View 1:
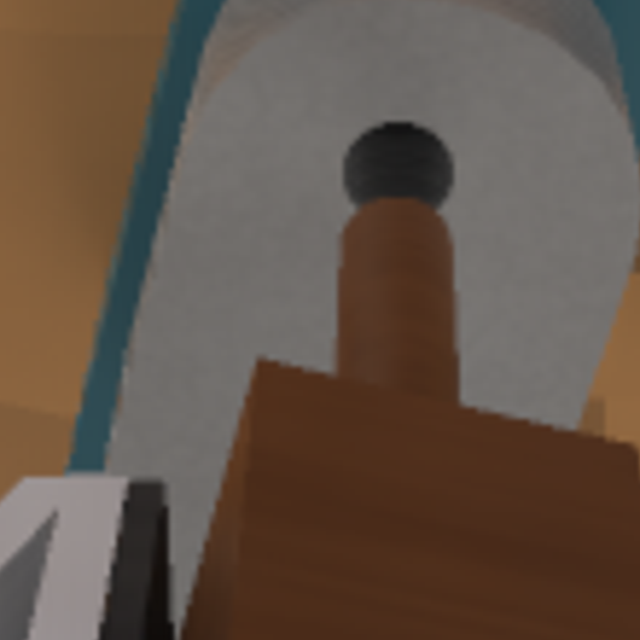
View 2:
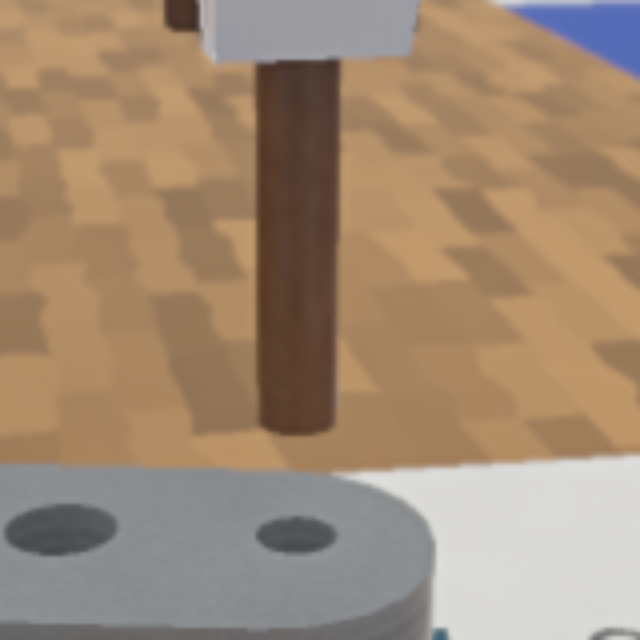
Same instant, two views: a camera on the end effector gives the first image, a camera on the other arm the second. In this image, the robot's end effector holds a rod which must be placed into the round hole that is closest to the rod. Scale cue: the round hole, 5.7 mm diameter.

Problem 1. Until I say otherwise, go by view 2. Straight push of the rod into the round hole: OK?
Yes. It's lined up and straight, so push it straight in.
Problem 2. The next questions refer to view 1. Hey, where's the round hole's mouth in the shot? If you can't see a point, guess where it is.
(398, 173)
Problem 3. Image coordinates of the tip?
(396, 247)
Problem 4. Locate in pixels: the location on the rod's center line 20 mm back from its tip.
(397, 460)
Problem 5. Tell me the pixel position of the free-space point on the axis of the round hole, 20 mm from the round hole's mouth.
(399, 361)
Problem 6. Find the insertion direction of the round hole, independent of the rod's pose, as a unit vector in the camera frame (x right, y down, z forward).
[0.00, -0.37, 0.93]
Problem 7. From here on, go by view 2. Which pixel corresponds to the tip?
(297, 420)
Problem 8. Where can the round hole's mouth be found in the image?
(296, 535)
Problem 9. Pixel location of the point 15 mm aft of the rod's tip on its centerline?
(297, 207)
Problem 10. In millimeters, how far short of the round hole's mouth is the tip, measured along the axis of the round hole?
8.7 mm
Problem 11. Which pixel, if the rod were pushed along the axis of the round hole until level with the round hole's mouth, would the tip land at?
(297, 534)
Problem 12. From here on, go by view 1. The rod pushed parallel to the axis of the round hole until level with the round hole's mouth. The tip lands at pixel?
(396, 172)
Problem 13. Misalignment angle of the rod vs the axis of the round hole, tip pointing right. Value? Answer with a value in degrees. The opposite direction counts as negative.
0
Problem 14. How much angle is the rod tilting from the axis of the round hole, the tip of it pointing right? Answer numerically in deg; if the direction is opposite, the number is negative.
0
